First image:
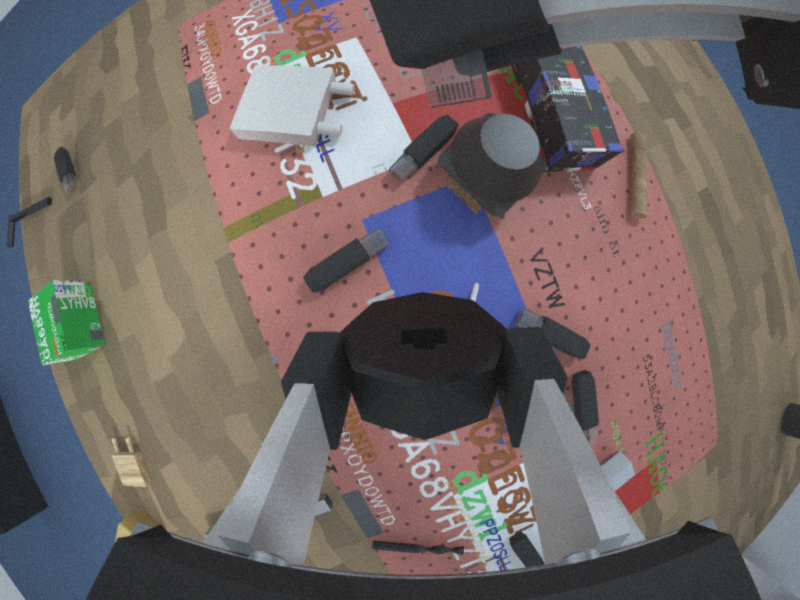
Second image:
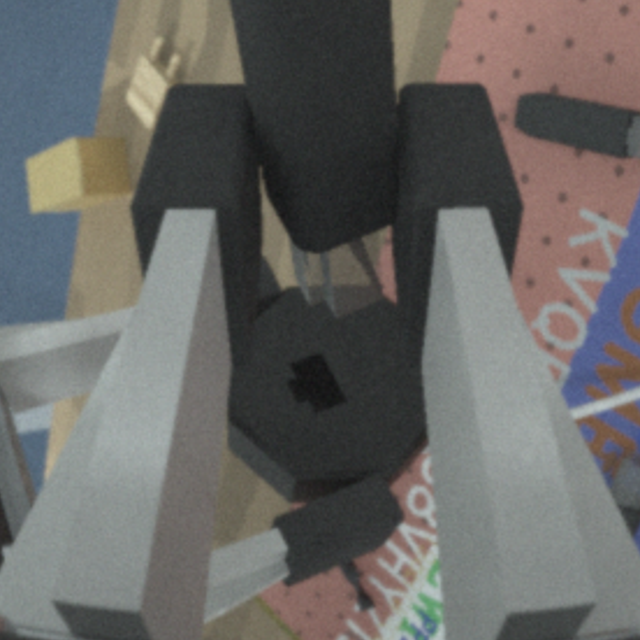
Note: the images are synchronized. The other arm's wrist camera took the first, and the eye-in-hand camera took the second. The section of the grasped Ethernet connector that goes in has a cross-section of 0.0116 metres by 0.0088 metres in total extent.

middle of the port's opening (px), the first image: [424, 336]
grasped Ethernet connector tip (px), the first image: [459, 102]
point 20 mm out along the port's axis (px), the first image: [422, 263]
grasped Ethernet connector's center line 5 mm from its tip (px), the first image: [454, 77]
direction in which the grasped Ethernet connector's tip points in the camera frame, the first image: [0.23, 0.82, 0.53]
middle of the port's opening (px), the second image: [318, 382]
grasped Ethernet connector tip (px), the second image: [340, 279]
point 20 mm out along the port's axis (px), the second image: [328, 336]
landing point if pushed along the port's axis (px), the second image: [308, 428]
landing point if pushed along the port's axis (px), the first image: [457, 348]
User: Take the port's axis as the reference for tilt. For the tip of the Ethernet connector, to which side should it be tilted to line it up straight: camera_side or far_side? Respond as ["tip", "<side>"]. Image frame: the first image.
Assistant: ["tip", "camera_side"]
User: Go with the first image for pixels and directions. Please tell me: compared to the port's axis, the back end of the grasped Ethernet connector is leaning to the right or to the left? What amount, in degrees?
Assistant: left, 10°
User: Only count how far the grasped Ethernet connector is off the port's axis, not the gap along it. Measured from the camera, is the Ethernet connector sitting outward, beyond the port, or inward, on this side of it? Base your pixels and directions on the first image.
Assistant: Inward
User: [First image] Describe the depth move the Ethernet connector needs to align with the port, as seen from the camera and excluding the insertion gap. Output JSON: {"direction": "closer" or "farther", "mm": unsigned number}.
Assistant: {"direction": "farther", "mm": 5.5}
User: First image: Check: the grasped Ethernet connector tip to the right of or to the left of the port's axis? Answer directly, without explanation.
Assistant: right
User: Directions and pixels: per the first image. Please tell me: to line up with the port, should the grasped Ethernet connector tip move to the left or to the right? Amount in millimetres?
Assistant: left, 8.5 mm
